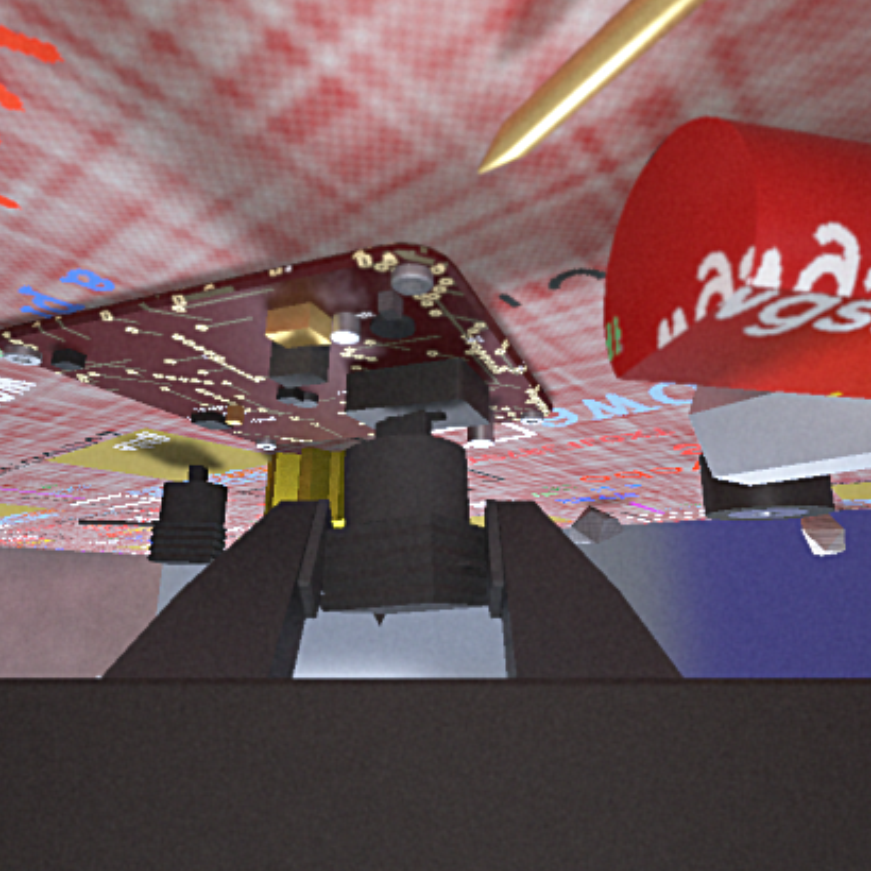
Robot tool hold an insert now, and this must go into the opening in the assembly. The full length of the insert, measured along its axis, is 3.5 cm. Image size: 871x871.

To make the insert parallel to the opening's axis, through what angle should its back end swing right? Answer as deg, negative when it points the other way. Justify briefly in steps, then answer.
Leading end at [405, 419]
30 mm back along its center line: [408, 581]
If it were straight, that would be at [401, 582]
The difference has a component of 7.5 px right
At about 5.72 px/mm, that's 7.5 / 5.72 = 1.3 mm
Its back end leans asin(1.3 / 30) = 2° that way, so its leading end points left
=> -2
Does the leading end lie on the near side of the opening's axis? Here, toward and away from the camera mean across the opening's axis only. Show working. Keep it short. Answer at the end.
Leading end at [405, 419], opening at [418, 418]
Gap along the axis ≈ 1.9 mm
Pushed straight in, it lands at [405, 409]
Its miss has a component of 8.4 px to the near side
Scale that way ≈ 1.48 px/mm
Offset = 8.4 / 1.48 = 5.7 mm
=> yes
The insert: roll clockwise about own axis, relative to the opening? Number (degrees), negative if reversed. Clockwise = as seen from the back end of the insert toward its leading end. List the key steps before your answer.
Across its leading end, its midline runs from [383, 425] to [429, 413]
Matched to the opening, that would run from [380, 423] to [431, 414]
So it's rolled about 10° counterclockwise
=> -10
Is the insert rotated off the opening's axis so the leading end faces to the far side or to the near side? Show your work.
If it were straight, the insert would be seen about 74° from end-on
It's seen about 69° from end-on
Its back end leans 74 - 69 = 5° to the near side, so its leading end points to the far side
=> far side
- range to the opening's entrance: 12.0 cm
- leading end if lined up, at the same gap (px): [418, 427]
